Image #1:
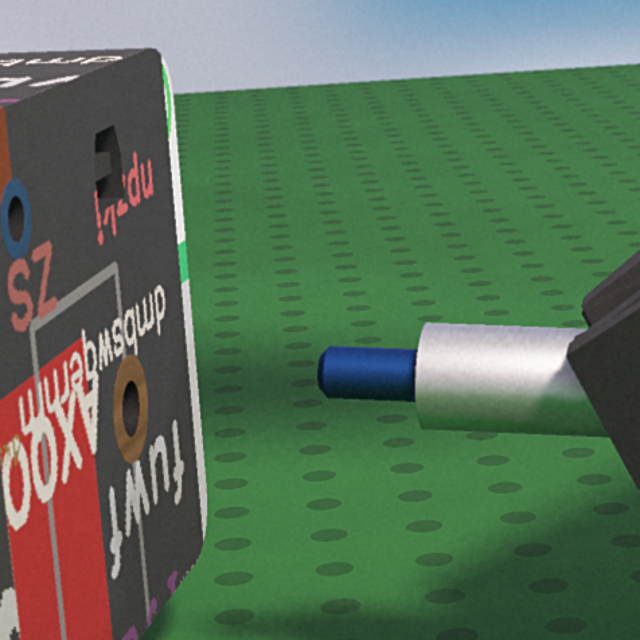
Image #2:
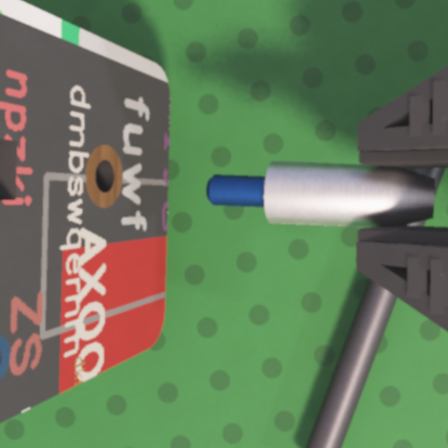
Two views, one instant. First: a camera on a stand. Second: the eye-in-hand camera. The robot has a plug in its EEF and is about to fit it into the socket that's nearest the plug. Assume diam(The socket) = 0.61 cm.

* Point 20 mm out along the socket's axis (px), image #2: (211, 178)

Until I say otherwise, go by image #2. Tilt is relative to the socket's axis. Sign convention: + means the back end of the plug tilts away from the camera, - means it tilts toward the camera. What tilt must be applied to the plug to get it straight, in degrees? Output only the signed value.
-3

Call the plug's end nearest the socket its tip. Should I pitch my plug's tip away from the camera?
Yes.
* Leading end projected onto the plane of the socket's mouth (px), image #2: (90, 186)

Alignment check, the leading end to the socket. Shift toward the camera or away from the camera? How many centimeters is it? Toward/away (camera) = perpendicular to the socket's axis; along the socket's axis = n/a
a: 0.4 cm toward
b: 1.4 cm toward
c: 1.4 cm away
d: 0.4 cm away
d

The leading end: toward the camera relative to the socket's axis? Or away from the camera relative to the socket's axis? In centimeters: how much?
0.4 cm toward

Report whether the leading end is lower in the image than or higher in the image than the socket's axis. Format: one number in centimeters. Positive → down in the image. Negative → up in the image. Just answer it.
0.2

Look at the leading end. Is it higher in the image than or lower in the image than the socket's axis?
Lower
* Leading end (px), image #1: (321, 371)
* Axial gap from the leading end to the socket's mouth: 2.2 cm
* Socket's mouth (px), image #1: (130, 408)
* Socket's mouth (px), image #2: (104, 176)
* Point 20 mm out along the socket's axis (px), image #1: (313, 406)
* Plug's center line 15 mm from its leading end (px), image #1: (463, 377)

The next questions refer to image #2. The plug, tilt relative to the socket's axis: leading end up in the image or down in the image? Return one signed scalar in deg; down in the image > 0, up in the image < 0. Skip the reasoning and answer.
-1

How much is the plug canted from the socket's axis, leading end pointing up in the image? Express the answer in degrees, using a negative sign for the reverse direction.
1
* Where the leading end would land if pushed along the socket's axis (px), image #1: (121, 374)
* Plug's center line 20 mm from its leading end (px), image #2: (323, 194)
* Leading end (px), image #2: (210, 189)

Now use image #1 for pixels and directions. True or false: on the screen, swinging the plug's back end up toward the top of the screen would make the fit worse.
False

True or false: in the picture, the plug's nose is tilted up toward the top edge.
True
